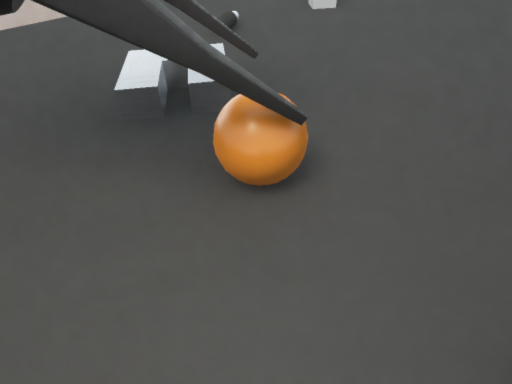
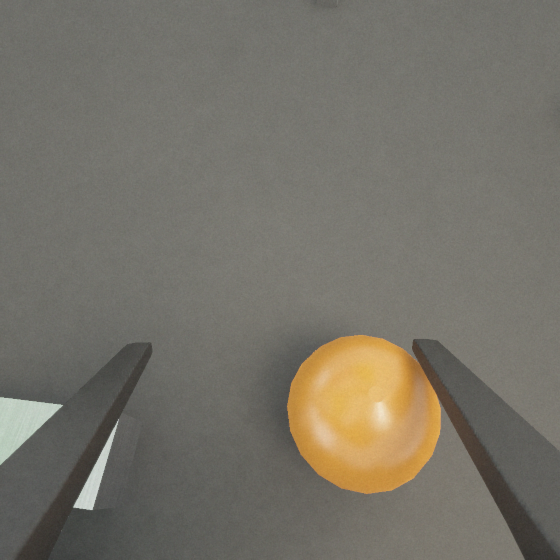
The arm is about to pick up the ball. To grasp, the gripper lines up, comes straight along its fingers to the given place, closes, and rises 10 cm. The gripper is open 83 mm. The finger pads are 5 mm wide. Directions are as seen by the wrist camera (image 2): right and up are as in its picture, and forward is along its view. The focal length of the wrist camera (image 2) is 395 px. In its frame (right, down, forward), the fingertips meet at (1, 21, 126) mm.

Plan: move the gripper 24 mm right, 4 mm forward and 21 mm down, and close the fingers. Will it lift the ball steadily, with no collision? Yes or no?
Yes
